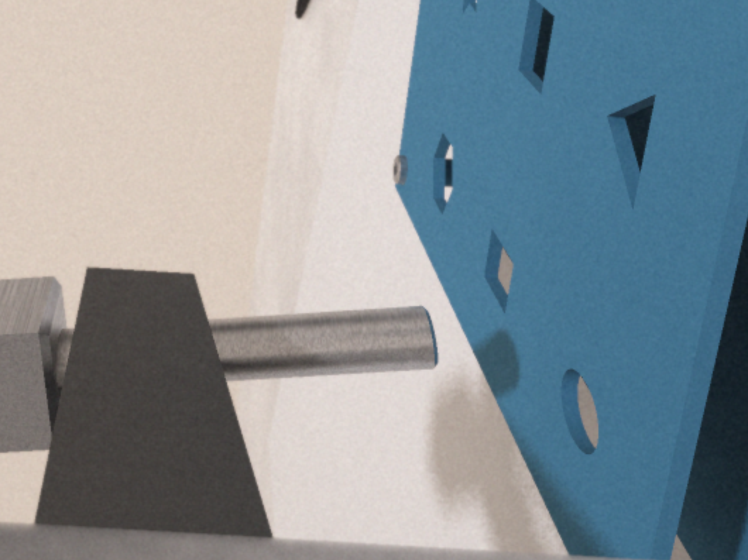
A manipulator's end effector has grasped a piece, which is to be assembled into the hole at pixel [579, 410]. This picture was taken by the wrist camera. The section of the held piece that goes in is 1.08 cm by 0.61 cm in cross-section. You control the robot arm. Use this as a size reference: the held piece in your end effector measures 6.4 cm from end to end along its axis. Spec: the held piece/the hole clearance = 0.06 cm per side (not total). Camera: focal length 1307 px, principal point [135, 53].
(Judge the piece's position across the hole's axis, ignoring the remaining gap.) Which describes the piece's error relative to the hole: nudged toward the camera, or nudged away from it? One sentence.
It's nudged away from the camera.
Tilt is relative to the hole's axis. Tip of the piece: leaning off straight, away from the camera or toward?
Toward
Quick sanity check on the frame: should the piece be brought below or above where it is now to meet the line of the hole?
Below
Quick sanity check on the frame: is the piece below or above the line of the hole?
Above
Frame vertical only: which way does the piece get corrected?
Toward the bottom
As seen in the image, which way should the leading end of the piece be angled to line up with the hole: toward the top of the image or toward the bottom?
bottom
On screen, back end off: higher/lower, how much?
Lower, 7°
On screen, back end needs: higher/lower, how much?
Higher, 7°
